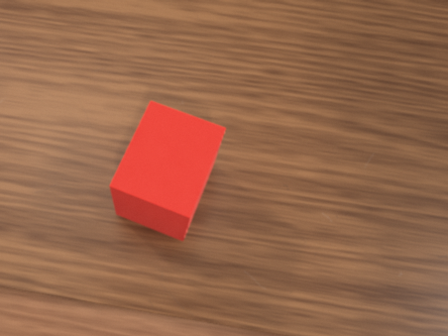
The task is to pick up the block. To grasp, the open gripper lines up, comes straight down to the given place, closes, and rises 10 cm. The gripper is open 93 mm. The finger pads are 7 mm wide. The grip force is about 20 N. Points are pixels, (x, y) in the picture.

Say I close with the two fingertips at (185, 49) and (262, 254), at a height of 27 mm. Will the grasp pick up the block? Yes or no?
No
